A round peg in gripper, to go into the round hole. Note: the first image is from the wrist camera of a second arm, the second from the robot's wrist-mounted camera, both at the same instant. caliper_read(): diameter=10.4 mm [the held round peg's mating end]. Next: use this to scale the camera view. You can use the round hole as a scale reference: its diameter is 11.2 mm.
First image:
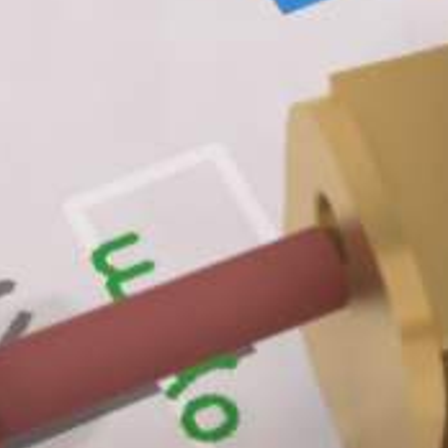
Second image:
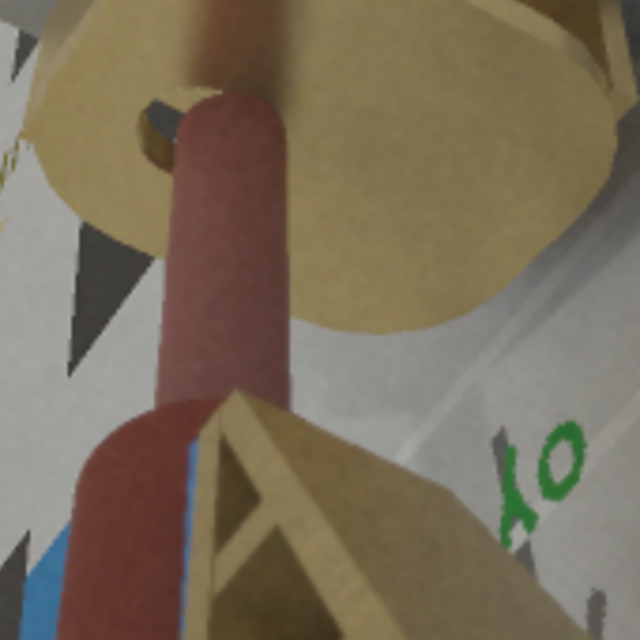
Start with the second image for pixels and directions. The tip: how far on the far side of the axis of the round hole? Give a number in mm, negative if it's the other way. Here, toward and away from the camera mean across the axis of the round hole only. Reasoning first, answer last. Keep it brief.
The second image: tip at (231, 139), round hole at (199, 135)
The first image: tip at (328, 267), round hole at (330, 239)
Let g be the gap along the axis, d the offset away from the second image's camera, and s the offset to the right in the second image
s ≈ 3.1 mm
In the second image it looks 0.1 mm out along the axis: 0.69 g + 0.72 d - 0.01 s = 0.1
In the first image it looks 1.1 mm out along the axis: 0.98 g + 0.18 d + 0.11 s = 1.1
Solving: g = 0.9 mm, d = -0.7 mm
Final answer: -0.7

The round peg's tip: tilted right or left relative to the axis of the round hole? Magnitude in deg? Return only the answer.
Left, 1°

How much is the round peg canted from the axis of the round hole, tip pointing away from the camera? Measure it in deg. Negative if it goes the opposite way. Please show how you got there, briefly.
If it were straight, the round peg would be seen about 44° from end-on
It's seen about 35° from end-on
Its rear end leans 44 - 35 = 9° towards the camera, so its tip points away from the camera
Final answer: 9
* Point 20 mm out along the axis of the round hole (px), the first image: (165, 283)
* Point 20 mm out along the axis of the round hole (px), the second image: (182, 299)
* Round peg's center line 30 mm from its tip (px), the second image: (224, 358)
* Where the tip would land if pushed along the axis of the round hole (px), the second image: (232, 132)
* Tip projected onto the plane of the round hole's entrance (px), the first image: (336, 265)
